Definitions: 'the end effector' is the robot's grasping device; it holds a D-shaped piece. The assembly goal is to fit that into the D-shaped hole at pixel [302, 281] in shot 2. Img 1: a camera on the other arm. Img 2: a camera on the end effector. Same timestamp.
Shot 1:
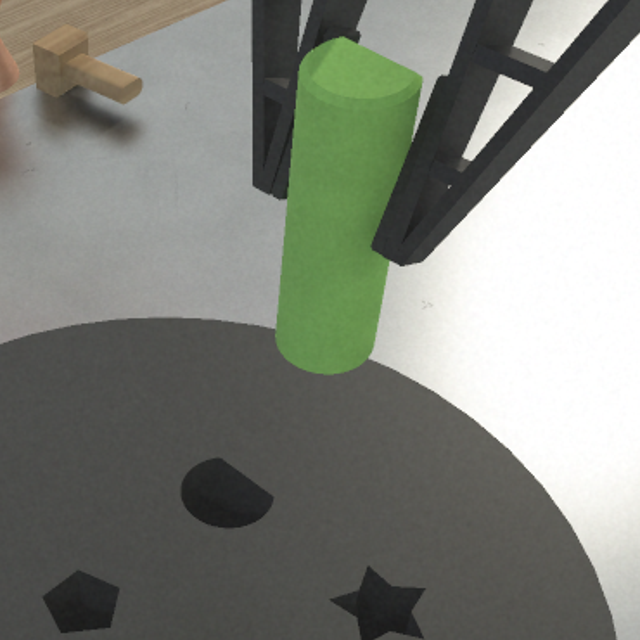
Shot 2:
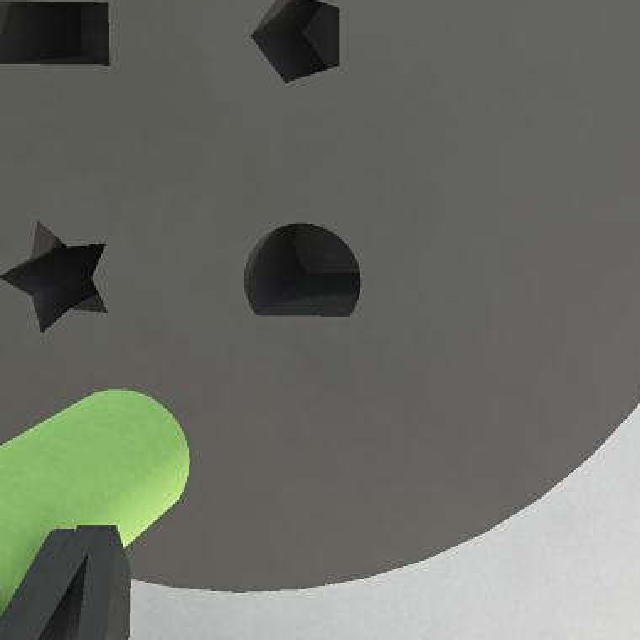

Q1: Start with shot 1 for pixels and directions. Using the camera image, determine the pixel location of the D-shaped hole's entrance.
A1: [227, 491]

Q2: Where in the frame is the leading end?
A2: [324, 341]

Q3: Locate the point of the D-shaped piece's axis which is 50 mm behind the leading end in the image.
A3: [361, 66]

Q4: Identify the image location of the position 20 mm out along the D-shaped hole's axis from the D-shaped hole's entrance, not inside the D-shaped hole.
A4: [232, 414]

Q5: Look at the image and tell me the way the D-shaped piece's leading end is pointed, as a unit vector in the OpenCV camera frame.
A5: [0.05, 0.61, 0.79]

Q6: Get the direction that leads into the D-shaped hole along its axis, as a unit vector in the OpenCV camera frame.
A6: [0.03, 0.67, 0.74]

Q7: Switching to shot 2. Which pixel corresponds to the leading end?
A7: [124, 456]

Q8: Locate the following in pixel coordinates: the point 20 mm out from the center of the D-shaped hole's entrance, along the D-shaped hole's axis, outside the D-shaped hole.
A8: [254, 322]

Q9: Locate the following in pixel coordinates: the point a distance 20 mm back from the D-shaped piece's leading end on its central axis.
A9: [11, 537]

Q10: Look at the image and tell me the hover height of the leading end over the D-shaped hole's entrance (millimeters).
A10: 35.7 mm

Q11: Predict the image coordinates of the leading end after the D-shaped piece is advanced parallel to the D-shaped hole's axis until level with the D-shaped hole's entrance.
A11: [240, 350]

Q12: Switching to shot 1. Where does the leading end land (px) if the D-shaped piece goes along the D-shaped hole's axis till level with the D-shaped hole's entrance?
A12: [304, 488]

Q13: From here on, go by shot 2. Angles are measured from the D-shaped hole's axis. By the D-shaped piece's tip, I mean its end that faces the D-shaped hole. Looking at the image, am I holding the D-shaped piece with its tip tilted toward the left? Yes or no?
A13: No

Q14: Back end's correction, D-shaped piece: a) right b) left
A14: a

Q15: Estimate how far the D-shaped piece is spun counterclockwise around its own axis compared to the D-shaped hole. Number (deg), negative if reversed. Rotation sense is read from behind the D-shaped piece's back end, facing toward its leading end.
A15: 1

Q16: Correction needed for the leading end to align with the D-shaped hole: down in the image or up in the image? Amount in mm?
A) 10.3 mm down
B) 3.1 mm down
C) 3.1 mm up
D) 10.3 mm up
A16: D

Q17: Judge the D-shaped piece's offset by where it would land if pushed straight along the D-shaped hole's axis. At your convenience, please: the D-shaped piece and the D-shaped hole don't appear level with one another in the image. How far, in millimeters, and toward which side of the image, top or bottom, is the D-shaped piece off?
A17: Toward the bottom, 10.3 mm

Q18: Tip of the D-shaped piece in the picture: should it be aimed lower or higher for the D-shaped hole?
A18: higher

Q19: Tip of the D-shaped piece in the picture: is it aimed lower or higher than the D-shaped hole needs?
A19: lower

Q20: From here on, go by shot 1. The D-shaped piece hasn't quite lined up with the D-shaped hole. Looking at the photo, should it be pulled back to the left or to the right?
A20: It should be pulled back to the left.

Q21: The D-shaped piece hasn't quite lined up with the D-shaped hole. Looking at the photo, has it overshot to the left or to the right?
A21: It has overshot to the right.
